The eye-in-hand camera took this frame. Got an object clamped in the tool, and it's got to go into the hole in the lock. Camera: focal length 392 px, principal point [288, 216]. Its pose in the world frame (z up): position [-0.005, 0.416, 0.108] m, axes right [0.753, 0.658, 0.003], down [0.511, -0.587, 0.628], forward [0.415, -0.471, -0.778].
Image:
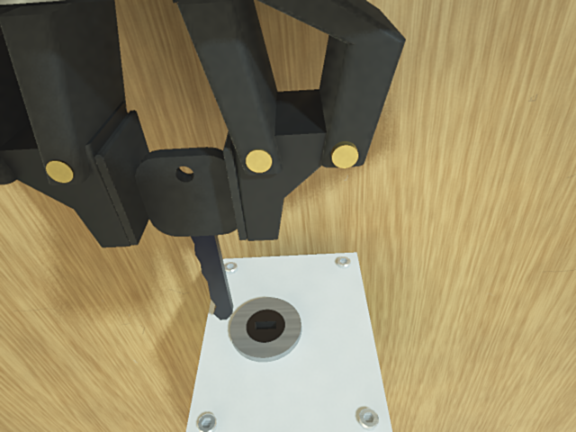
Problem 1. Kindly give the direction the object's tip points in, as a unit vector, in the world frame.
[0.70, -0.71, 0.01]

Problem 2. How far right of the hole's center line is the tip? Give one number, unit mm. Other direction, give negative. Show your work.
Tip at [224, 316], hole at [265, 325]
Gap along the axis ≈ 7.2 mm
Pushed straight in, it lands at [227, 330]
Its miss has a component of 38.1 px left
Scale that way ≈ 3.23 px/mm
Offset = 38.1 / 3.23 = 11.8 mm
Answer: -11.8

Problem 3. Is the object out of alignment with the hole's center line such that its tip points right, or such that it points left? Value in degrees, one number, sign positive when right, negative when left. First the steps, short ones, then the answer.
Tip at [224, 316]
50 mm back along its center line: [187, 176]
If it were straight, that would be at [186, 177]
The difference has a component of 1.8 px right
At about 4.62 px/mm, that's 1.8 / 4.62 = 0.4 mm
Its rear end leans asin(0.4 / 50) = 0° that way
Answer: 0

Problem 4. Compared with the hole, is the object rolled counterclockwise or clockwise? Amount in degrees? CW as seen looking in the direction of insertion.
0°

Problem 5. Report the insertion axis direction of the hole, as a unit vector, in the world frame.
[0.71, -0.71, 0.00]

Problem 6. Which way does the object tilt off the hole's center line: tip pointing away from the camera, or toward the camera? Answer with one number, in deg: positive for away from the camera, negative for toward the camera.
0

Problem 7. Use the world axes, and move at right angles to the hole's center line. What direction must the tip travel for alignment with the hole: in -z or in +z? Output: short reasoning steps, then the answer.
Move right ≈ 11.8 mm, along [0.69, 0.68, -0.26]
Move away from the camera ≈ -1.7 mm, along [-0.18, -0.18, -0.97]
z: 11.8 × -0.26 + -1.7 × -0.97 = -1.4 mm
Answer: -z

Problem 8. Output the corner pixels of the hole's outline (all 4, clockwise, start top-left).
[255, 322], [276, 321], [276, 328], [254, 329]

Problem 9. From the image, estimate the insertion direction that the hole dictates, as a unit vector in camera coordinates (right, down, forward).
[0.06, 0.78, 0.63]

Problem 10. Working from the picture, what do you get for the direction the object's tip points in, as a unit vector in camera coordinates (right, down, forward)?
[0.06, 0.78, 0.62]

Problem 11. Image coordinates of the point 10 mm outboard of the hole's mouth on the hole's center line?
[262, 305]
